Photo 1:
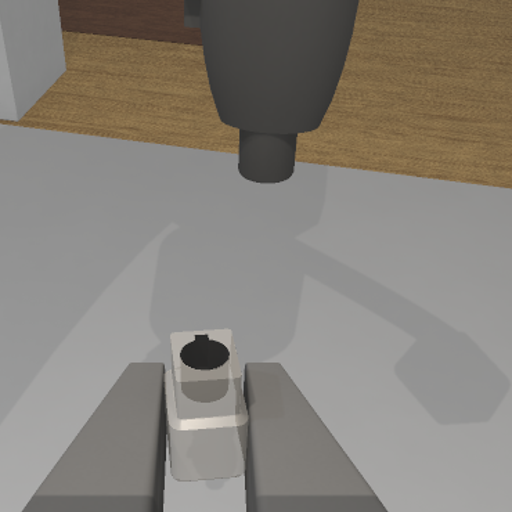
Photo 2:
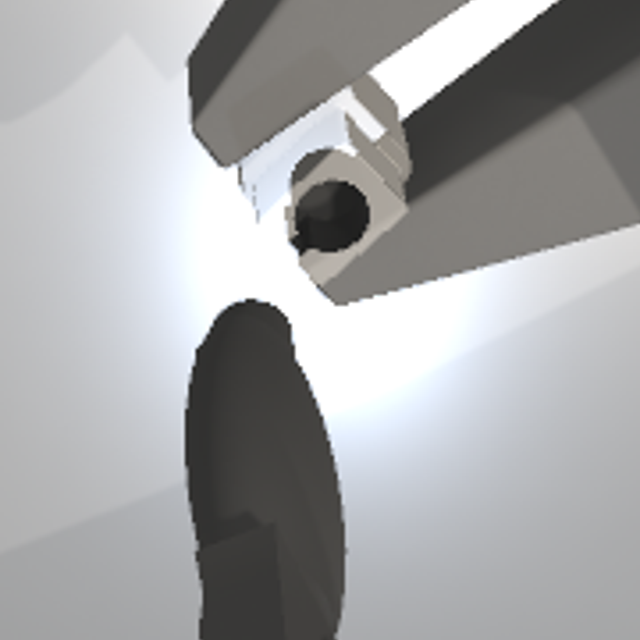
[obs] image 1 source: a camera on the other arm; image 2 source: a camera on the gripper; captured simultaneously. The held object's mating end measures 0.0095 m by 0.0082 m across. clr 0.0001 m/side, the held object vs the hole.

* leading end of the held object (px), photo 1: (265, 171)
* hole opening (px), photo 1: (204, 354)
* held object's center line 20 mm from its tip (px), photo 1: (275, 18)
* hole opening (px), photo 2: (332, 216)
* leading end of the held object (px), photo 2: (250, 335)
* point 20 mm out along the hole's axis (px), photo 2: (348, 314)
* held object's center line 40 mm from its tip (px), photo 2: (275, 599)
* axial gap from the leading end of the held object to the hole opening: 29.0 mm
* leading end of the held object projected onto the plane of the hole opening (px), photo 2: (236, 189)
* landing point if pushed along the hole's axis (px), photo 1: (255, 331)
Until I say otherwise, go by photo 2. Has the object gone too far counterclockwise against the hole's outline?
No
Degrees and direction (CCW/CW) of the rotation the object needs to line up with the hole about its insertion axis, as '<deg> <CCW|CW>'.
20 CCW
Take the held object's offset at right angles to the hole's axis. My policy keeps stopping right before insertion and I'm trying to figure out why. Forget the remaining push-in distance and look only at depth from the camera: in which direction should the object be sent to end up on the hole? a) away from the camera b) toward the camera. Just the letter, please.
a
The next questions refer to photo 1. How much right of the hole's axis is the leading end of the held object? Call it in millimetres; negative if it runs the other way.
8.6
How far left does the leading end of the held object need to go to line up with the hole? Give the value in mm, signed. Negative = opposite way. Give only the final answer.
8.6
